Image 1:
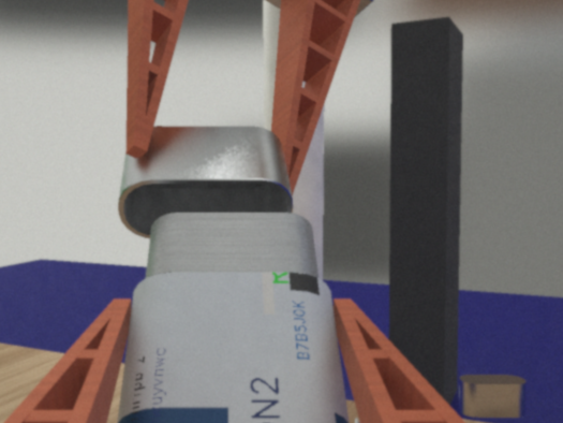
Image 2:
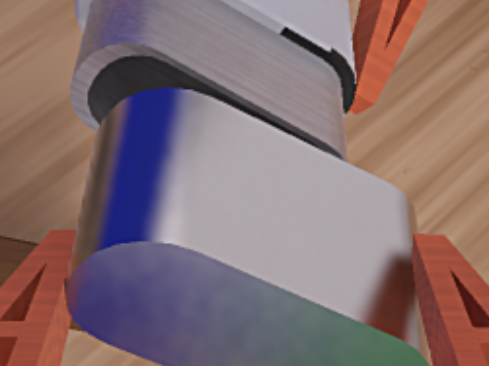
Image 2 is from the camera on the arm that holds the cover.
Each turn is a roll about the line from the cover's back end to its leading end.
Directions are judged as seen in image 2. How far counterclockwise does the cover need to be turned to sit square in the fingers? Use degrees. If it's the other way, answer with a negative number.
31.4

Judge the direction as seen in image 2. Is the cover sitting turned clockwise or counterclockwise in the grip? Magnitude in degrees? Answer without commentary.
clockwise, 31.4°
